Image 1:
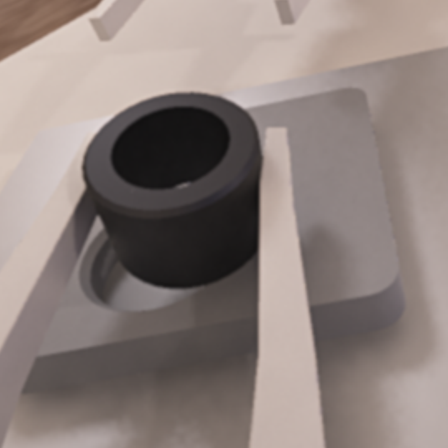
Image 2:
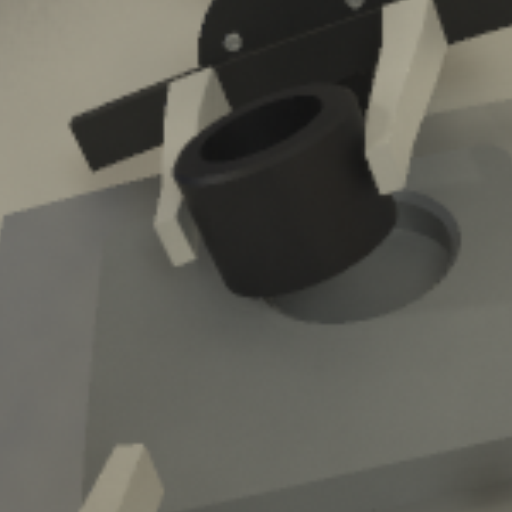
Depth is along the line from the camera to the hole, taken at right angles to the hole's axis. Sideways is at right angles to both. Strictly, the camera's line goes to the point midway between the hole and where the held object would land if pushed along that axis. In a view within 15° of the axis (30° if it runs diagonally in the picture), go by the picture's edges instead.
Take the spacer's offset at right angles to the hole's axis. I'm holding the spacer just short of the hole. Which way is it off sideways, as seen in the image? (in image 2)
Left.

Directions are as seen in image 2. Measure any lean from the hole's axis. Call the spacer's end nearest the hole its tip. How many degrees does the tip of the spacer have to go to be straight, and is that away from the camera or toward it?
11°, away from the camera

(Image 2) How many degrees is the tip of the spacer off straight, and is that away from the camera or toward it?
11°, toward the camera

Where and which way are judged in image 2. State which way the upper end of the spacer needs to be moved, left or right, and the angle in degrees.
Right, 8 degrees

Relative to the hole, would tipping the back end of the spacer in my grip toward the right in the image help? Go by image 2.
Yes
